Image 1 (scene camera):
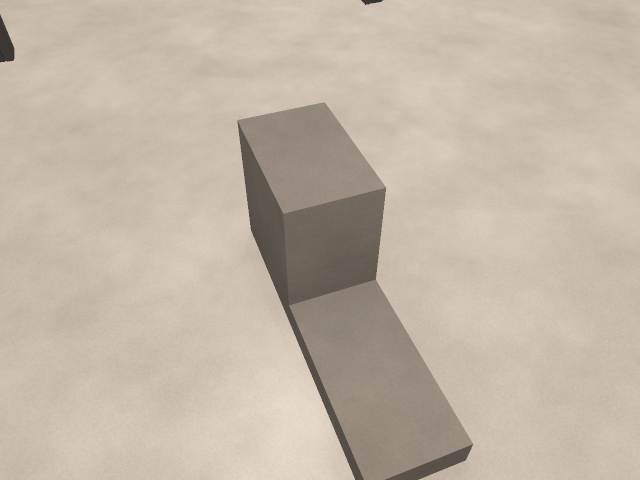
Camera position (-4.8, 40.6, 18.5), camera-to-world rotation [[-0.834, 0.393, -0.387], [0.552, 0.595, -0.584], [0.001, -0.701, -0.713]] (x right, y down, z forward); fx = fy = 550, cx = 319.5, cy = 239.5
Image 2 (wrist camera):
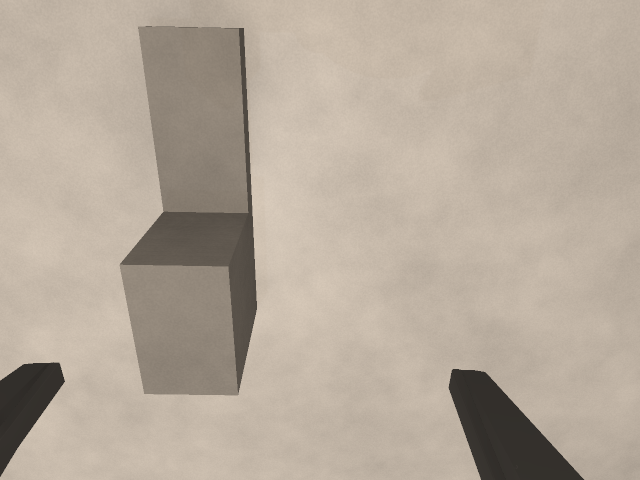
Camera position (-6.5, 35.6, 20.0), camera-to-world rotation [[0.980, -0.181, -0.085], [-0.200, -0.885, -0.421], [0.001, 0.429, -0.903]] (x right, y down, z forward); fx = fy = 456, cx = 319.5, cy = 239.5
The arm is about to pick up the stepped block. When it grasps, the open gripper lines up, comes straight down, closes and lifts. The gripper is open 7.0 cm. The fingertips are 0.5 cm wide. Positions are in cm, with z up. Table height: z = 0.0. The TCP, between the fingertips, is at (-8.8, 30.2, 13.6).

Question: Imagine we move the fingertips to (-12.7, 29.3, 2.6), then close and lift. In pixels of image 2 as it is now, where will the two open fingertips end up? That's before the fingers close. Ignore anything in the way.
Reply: (119, 219) and (288, 222)

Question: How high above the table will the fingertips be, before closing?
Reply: 2.6 cm

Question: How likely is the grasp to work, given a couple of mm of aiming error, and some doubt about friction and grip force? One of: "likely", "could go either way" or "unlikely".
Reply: likely

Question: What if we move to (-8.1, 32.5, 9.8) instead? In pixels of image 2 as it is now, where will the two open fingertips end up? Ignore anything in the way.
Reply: (130, 179) and (430, 185)

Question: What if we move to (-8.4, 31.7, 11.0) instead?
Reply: (111, 233) and (432, 240)
